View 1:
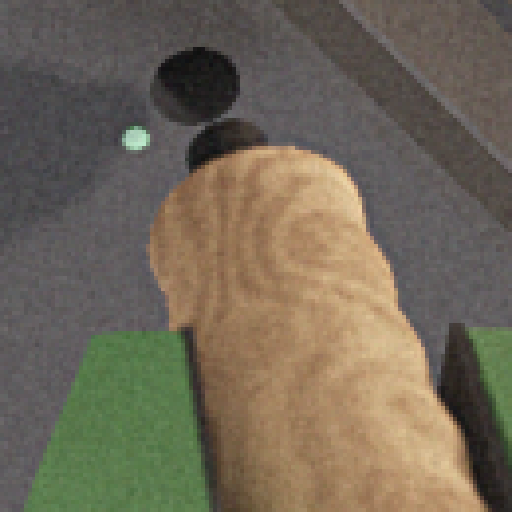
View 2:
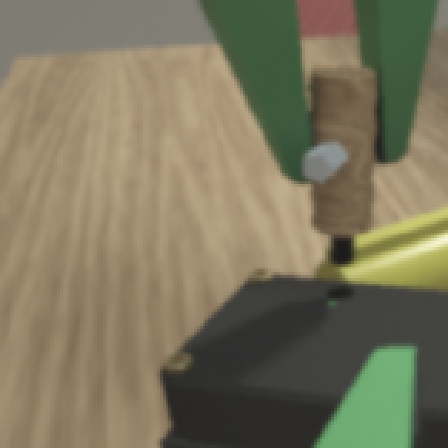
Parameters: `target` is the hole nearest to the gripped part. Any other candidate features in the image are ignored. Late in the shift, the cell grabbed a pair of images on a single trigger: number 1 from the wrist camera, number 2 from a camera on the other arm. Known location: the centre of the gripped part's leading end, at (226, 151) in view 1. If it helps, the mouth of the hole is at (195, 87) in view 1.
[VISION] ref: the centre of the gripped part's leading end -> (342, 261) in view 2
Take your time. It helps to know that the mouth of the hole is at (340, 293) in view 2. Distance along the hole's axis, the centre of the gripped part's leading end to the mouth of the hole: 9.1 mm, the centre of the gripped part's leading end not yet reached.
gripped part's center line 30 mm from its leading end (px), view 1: (320, 421)
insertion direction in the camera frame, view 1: [-0.04, -0.65, 0.76]
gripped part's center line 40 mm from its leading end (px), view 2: (342, 108)
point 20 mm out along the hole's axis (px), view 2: (333, 223)
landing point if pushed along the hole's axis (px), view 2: (344, 292)
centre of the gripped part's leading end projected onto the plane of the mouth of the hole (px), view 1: (211, 87)

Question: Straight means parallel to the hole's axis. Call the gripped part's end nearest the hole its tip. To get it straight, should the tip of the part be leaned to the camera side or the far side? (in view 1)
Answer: Lean it 2.9° to the far side.

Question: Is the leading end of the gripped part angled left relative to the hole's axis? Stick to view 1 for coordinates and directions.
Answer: yes

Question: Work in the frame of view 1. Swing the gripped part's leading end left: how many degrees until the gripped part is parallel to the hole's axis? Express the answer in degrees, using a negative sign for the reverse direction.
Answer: -4.0

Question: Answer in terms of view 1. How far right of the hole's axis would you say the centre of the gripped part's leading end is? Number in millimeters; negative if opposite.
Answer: 1.3

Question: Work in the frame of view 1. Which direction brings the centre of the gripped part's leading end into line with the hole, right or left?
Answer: left

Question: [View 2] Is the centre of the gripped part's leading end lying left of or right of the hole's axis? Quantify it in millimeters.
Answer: right, 1.3 mm

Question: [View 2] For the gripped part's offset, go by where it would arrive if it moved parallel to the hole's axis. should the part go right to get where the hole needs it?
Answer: no

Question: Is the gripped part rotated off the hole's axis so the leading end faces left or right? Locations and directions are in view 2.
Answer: left

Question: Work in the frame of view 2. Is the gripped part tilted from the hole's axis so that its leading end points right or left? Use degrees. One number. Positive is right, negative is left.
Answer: -4.9
